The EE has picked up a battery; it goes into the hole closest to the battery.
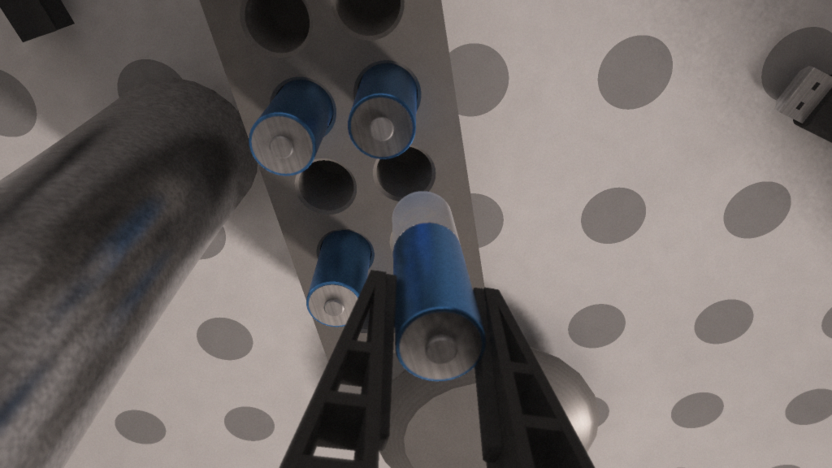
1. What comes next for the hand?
Swing the battery's tail end 2.9° to the left and 5.0° further from the camera, pivoting on its tip. Shift the battery 4.7 mm to the left and 2.9 mm nearer to the camera. Then guide it straight in.

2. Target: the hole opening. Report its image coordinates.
(404, 173)

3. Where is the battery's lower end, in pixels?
(422, 218)

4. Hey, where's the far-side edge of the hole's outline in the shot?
(404, 199)

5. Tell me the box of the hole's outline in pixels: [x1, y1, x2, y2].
[376, 147, 432, 199]

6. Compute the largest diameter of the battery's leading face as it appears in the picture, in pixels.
60 px

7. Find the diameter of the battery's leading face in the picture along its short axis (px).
54 px

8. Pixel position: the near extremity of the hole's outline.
(404, 147)

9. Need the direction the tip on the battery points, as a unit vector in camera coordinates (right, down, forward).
[-0.05, -0.43, 0.90]

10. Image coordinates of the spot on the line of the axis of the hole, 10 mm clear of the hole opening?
(403, 190)

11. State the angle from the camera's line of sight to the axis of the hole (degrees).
24.0°

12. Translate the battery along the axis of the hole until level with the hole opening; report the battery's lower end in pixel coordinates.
(421, 184)
